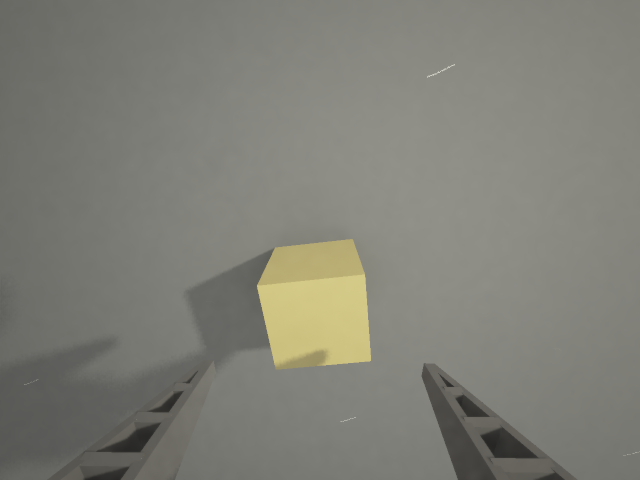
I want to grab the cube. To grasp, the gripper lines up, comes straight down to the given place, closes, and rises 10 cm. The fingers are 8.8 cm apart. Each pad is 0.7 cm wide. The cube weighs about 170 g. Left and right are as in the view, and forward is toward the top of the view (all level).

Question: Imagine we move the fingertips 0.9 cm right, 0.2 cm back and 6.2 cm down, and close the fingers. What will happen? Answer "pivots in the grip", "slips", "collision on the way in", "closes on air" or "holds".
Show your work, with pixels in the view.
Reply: Open fingertips: [265, 293] and [400, 295]
Their height above the table: 3.0 cm
Way in: clear.
The fingers overlap it by 2.7 cm from their tips.
Width at the pads: 5.7 cm
Once gripped, the pads press on it head-on.
Weight: about 170 g
Center of mass: [317, 298], 0.4 cm horizontally from the middle of where it's gripped
The pads can hold that.
Answer: holds

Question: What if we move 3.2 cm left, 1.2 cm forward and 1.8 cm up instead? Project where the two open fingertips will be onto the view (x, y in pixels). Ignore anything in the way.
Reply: [97, 380] and [353, 384]

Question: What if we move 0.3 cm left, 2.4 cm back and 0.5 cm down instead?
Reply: [219, 398] and [406, 400]
